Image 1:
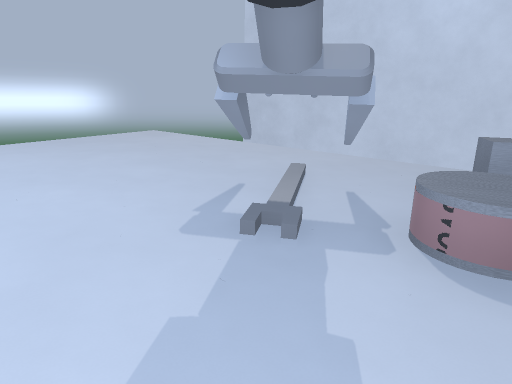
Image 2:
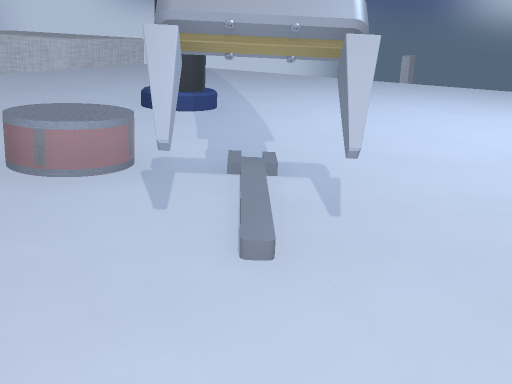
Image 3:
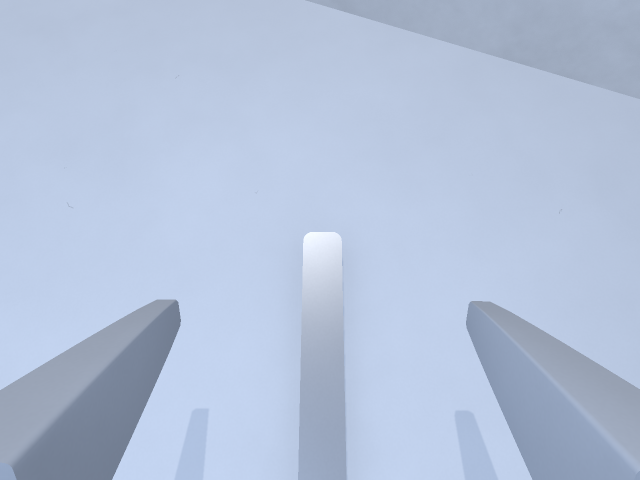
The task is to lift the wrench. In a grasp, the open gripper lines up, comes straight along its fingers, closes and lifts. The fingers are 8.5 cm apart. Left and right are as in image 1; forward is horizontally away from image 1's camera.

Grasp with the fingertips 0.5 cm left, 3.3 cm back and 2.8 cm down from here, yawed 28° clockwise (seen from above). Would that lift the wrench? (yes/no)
no

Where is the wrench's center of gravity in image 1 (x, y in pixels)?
(286, 192)
